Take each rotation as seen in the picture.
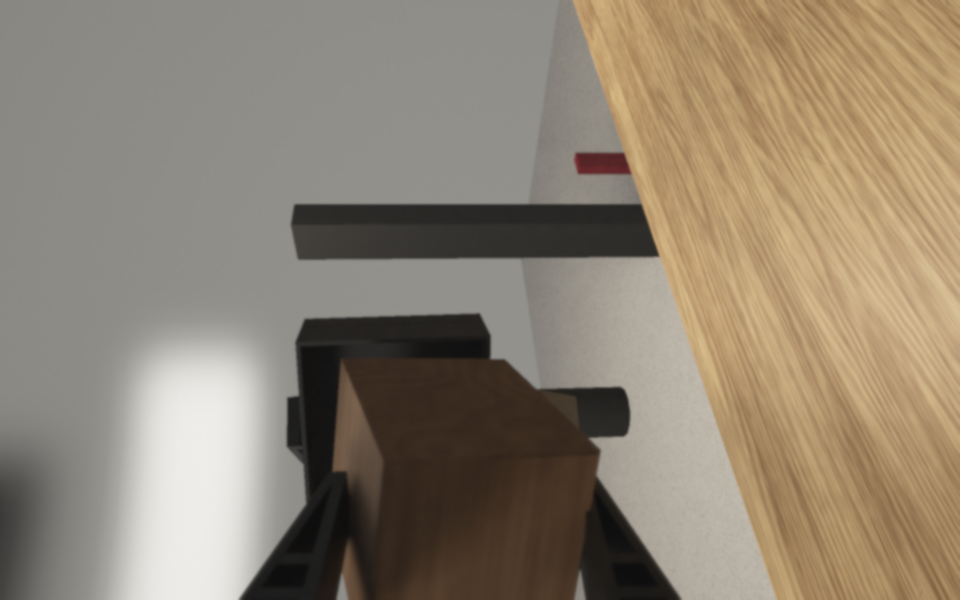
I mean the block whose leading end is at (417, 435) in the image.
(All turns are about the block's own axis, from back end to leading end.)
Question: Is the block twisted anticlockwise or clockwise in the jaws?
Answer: clockwise
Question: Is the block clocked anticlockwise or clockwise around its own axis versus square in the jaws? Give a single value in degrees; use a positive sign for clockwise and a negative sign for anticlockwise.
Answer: 7
